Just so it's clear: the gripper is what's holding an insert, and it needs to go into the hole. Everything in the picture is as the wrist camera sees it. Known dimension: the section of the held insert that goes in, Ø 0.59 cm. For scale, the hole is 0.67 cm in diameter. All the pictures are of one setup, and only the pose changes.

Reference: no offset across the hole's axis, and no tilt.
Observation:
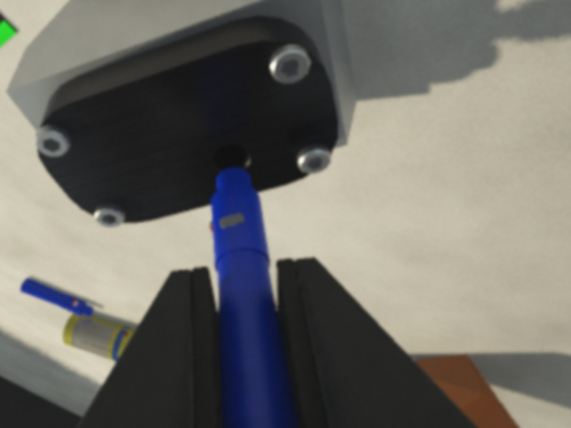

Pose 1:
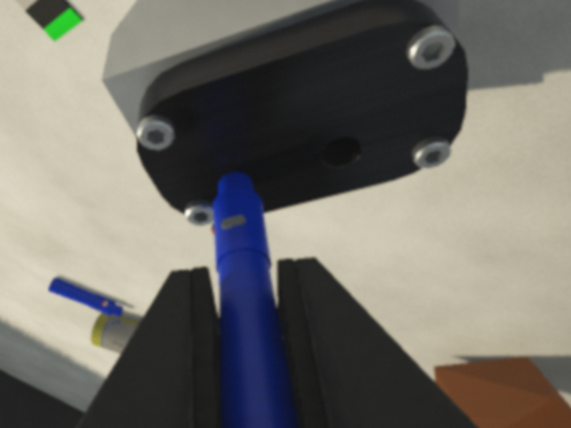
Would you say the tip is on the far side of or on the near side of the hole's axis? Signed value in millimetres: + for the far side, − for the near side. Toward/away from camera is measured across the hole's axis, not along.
1
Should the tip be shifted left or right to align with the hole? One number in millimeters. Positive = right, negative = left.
19
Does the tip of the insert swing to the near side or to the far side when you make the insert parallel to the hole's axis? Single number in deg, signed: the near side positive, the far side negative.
3
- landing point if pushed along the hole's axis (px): [234, 179]

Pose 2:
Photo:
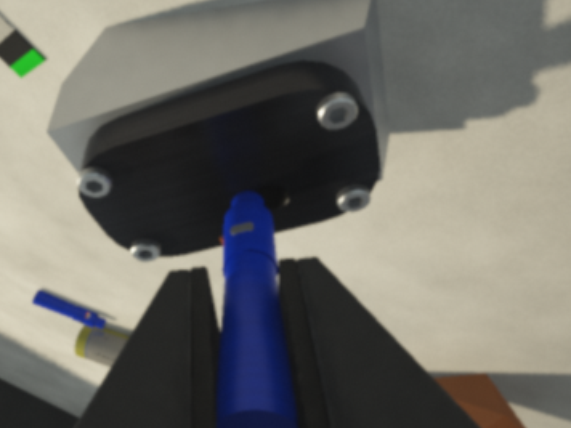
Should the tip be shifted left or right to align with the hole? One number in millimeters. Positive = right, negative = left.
4
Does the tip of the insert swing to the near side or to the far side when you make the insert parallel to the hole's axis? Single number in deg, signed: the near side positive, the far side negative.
15
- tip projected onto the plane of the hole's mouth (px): [247, 200]

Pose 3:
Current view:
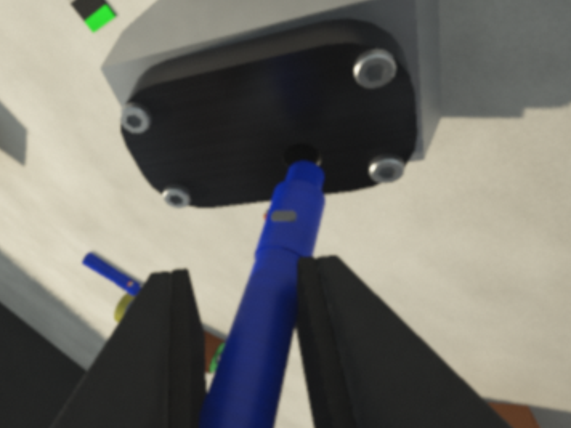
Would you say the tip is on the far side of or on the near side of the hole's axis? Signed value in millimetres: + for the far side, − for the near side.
-3
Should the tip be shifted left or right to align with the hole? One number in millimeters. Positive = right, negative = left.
-1
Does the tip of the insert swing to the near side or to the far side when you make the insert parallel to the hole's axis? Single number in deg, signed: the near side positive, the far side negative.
-5
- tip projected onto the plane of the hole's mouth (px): [307, 143]

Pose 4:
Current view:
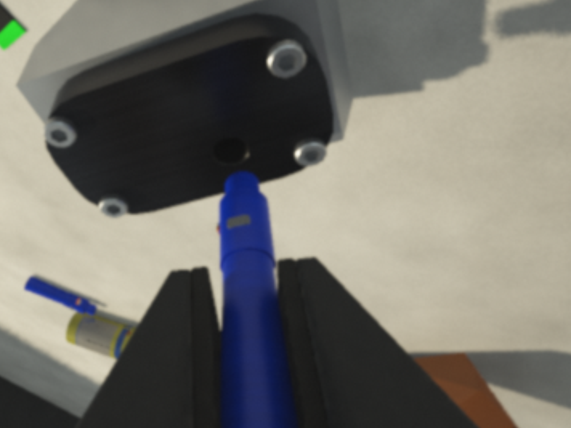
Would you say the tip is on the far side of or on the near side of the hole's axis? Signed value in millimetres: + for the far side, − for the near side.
0
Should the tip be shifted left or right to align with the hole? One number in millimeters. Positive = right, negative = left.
-2
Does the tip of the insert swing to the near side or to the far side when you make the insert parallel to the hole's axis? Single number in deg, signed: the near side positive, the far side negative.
2
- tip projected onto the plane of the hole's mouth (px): [238, 150]
